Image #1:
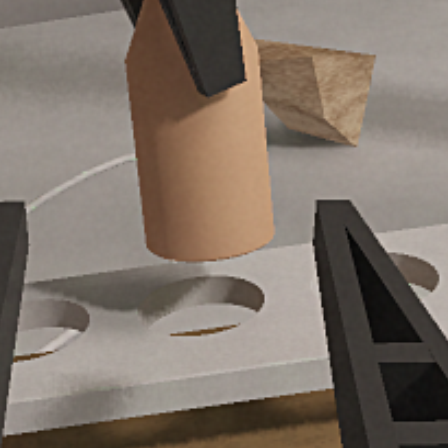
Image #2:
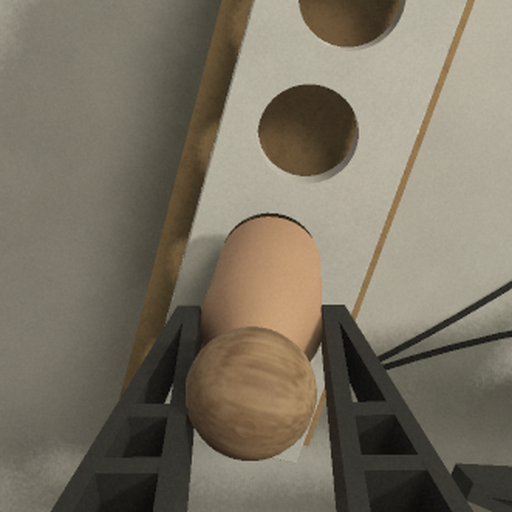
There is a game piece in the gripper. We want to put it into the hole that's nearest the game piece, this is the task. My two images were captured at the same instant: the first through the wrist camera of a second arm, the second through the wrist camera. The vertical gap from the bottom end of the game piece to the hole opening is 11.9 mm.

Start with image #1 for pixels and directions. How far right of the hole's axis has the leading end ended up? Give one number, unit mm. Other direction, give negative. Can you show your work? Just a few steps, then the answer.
Leading end at x=210, y=239, hole at x=200, y=304
Gap along the axis ≈ 11.9 mm
Pushed straight in, it lands at x=218, y=299
Its miss has a component of 18.0 px right
Scale that way ≈ 5.45 px/mm
Offset = 18.0 / 5.45 = 3.3 mm
Final answer: +3.3
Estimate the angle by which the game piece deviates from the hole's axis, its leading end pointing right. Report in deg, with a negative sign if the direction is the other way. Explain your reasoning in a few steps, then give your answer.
Leading end at x=210, y=239
20 mm back along its center line: x=199, y=132
If it were straight, that would be at x=196, y=134
The difference has a component of 3.2 px right
At about 5.67 px/mm, that's 3.2 / 5.67 = 0.6 mm
Its rear end leans asin(0.6 / 20) = 2° that way, so its leading end points left
Final answer: -2
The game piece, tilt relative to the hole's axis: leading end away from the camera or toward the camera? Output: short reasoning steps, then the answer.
Leading end at x=210, y=239
20 mm back along its center line: x=199, y=132
If it were straight, that would be at x=196, y=134
The difference has a component of 2.7 px away from the camera
At about 1.76 px/mm, that's 2.7 / 1.76 = 1.5 mm
Its rear end leans asin(1.5 / 20) = 4° that way, so its leading end points toward the camera
Final answer: Toward
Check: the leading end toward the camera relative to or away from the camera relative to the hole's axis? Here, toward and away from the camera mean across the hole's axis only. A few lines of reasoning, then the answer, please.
Image #1: leading end at x=210, y=239, hole at x=200, y=304
Image #2: leading end at x=270, y=264, hole at x=269, y=257
Let g be the gap along the axis, d the offset away from image #1's camera, and s the offset to the right in image #1
s ≈ 3.3 mm
In image #1 it looks 11.1 mm out along the axis: 0.89 g + 0.45 d = 11.1
In image #2 it looks 0.2 mm across the axis (right is positive): -0.95 d + 0.32 s = 0.2
Solving: g = 12.0 mm, d = 0.9 mm
Final answer: Away
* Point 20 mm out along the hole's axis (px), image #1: x=186, y=202
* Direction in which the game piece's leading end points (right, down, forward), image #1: [0.10, 0.97, 0.21]
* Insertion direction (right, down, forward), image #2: [-0.03, -0.37, 0.93]
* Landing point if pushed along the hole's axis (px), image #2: x=269, y=245
